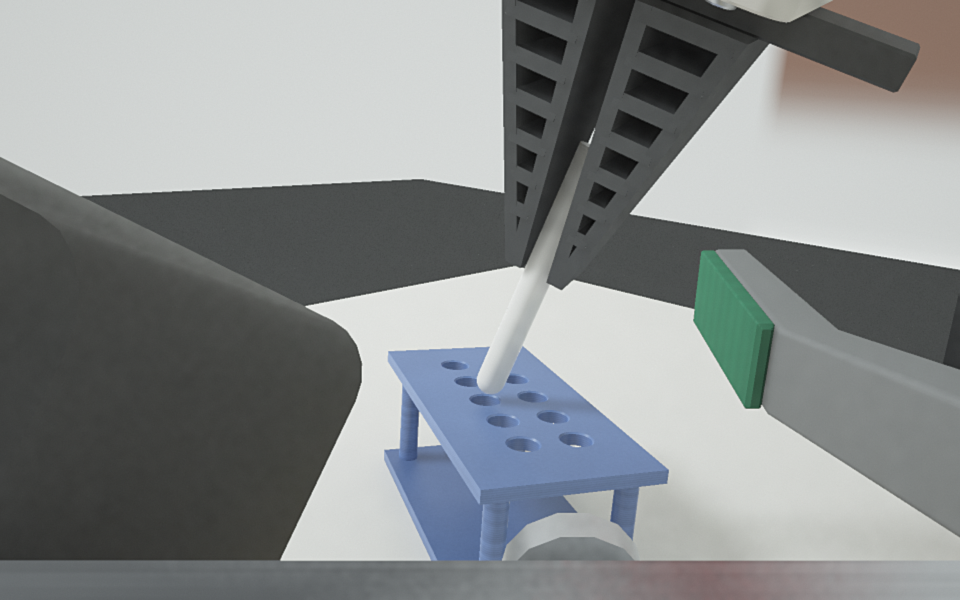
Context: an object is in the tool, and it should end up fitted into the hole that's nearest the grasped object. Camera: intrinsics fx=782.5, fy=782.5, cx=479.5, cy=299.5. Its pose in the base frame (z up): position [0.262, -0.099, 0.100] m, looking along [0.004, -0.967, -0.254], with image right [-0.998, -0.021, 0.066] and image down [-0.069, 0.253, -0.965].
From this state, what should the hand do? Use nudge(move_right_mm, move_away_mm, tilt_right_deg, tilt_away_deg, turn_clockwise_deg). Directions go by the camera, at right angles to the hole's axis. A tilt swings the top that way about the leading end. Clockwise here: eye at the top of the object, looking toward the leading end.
nudge(0.0, -0.1, -18, 6, 0)
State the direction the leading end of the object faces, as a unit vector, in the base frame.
[0.31, -0.11, -0.95]
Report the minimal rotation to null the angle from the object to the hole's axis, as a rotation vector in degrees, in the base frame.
[6, 18, 0]
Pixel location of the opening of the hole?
(485, 399)
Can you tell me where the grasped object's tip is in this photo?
(486, 391)
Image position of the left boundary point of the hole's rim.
(470, 398)
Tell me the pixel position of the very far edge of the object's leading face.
(486, 388)
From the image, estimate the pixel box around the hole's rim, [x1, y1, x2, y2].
[470, 394, 499, 405]
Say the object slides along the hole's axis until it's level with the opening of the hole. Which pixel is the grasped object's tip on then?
(485, 399)
